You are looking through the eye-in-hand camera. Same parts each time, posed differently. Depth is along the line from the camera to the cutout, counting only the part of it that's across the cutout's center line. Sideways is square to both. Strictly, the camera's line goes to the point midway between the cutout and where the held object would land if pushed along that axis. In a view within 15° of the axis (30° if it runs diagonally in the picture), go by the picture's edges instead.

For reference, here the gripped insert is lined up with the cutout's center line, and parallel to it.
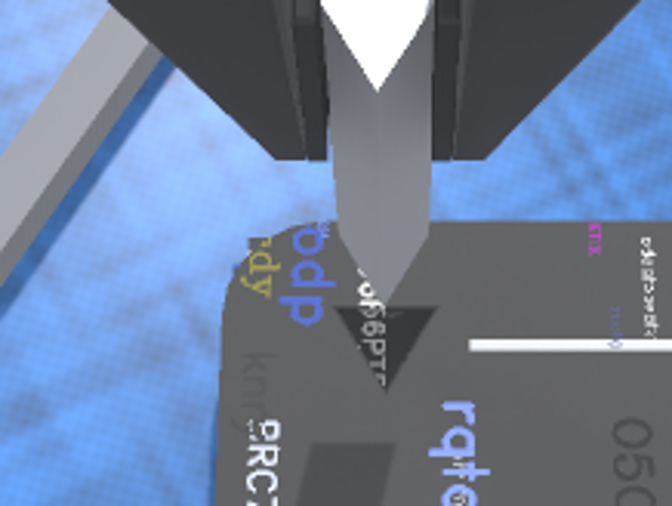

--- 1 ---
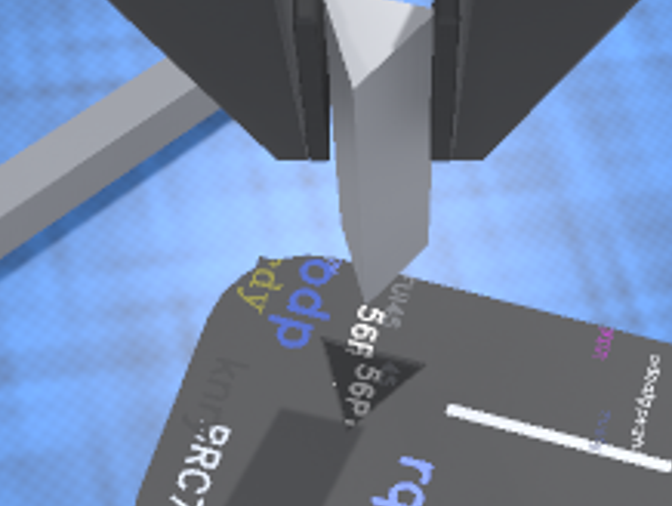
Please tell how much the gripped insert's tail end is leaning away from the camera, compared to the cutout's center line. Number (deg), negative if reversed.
-11.6

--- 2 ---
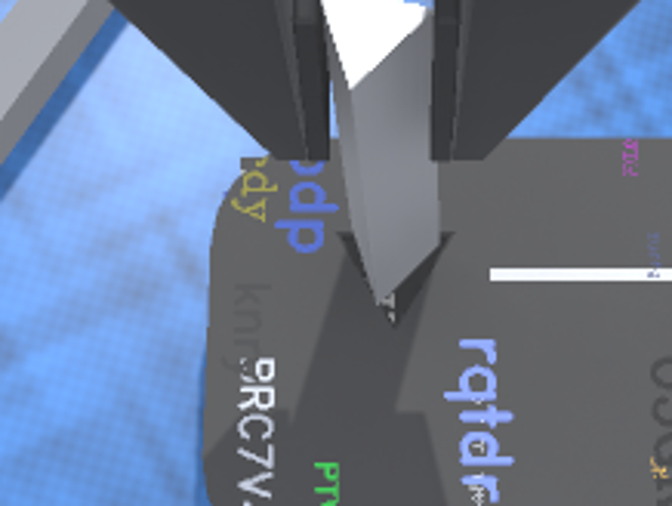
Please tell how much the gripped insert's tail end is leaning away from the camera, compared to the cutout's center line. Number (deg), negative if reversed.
0.0

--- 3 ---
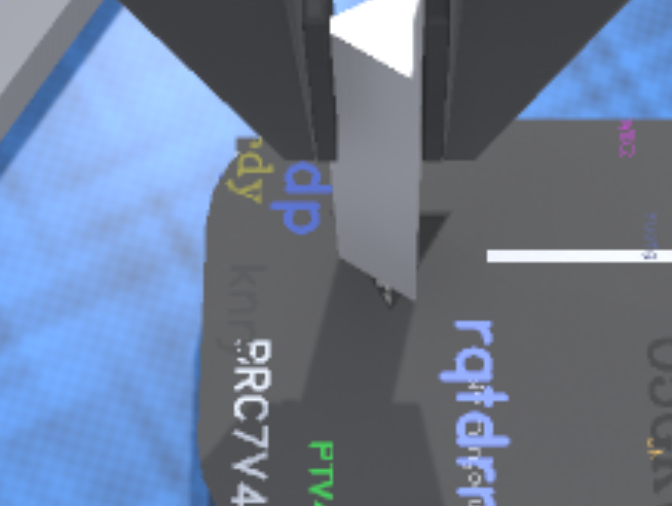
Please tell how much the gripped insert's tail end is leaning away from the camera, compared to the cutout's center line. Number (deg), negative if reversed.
0.0

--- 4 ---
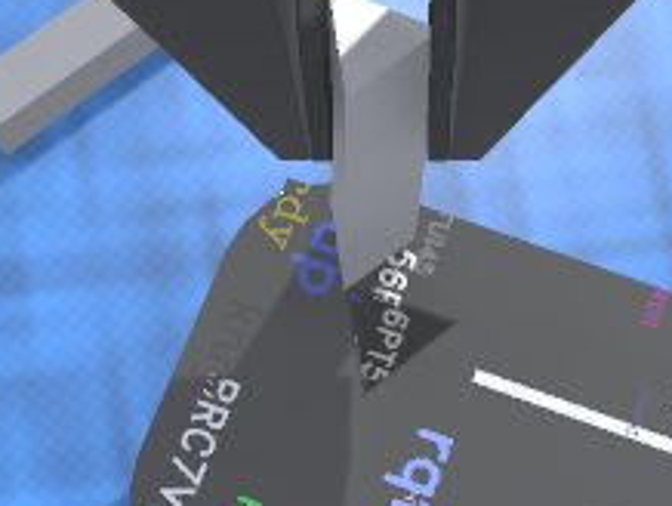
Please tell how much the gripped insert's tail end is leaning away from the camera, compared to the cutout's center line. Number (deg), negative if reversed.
-0.9

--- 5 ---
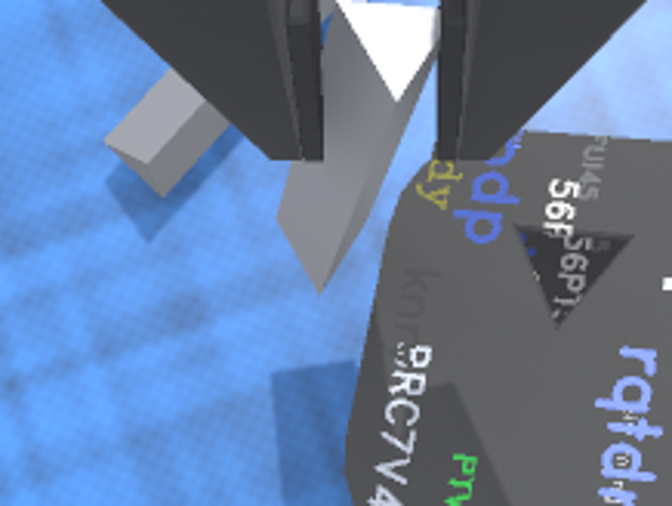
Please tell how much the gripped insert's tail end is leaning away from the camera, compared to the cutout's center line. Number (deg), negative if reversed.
-11.7
